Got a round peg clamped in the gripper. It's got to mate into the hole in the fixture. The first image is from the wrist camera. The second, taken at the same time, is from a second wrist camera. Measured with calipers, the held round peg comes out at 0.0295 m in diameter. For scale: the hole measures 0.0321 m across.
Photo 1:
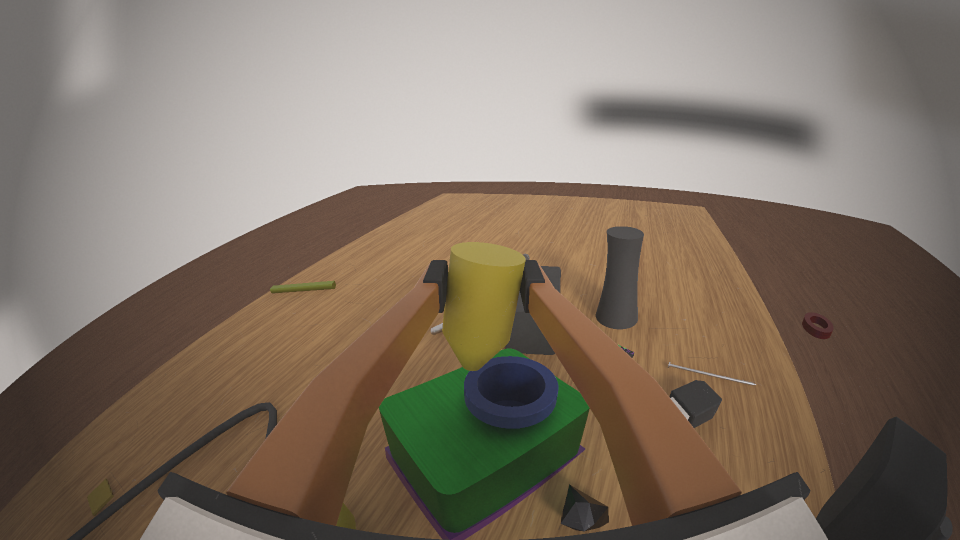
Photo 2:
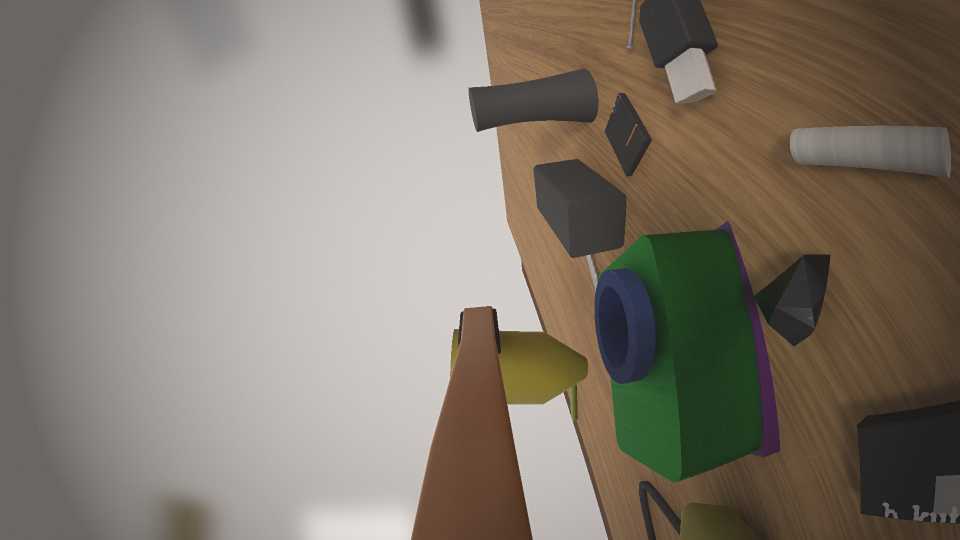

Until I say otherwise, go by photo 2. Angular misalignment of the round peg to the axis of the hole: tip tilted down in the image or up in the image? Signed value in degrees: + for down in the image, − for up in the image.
8

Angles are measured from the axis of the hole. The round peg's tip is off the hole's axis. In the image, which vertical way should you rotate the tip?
Up

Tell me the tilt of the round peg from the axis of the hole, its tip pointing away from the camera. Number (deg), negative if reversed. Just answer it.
3

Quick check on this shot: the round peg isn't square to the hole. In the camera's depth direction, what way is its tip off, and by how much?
Away from the camera, 3°

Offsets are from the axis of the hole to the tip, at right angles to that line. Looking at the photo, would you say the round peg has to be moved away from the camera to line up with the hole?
No

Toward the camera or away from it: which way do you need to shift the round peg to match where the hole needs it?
Toward
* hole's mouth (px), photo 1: (511, 383)
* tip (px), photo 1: (471, 365)
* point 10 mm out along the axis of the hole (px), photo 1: (512, 366)
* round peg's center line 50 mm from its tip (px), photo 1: (487, 261)
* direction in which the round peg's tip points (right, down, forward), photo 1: [-0.14, 0.93, 0.34]
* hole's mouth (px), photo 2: (612, 327)
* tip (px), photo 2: (584, 367)
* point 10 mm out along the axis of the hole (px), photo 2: (587, 331)
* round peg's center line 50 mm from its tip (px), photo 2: (461, 366)
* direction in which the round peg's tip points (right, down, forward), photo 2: [1.00, 0.04, 0.02]
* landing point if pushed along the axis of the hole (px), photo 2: (607, 364)
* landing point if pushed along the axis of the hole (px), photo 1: (471, 381)

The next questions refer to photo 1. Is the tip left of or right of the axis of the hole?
left

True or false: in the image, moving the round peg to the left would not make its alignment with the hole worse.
False
